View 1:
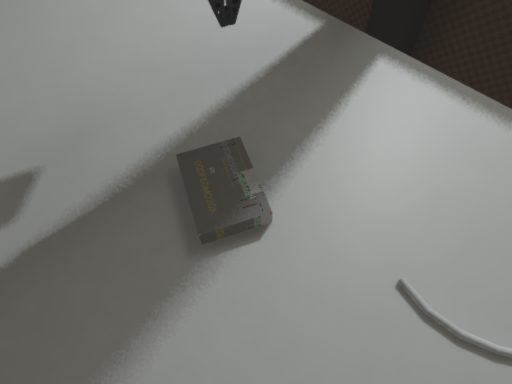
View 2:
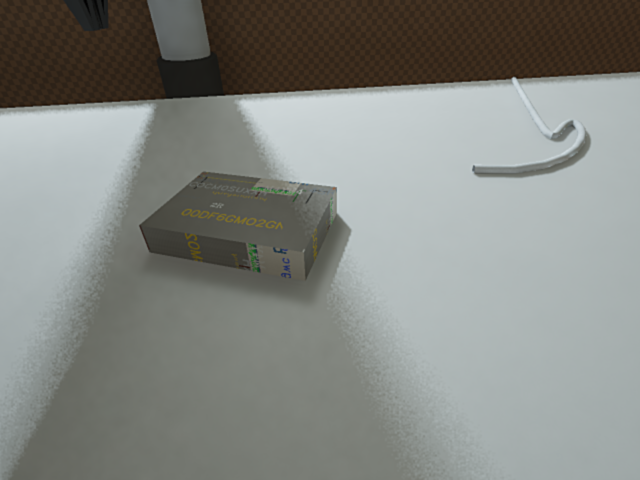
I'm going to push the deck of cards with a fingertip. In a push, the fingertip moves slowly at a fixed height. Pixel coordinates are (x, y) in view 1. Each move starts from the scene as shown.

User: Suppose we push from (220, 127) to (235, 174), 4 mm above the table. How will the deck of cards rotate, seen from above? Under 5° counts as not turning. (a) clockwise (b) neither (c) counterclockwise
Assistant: a

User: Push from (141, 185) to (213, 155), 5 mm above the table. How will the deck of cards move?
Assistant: It slides, and turns clockwise by about 35° (seen from above).

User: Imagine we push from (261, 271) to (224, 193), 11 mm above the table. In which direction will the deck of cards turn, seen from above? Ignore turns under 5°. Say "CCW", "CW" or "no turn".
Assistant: no turn

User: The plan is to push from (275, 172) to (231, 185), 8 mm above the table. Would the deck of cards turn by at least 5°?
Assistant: No

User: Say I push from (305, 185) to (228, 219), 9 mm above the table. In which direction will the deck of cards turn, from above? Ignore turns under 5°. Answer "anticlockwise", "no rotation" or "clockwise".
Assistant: clockwise

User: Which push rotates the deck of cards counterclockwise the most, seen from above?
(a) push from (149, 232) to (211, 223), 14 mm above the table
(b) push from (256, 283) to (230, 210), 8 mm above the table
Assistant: (a)
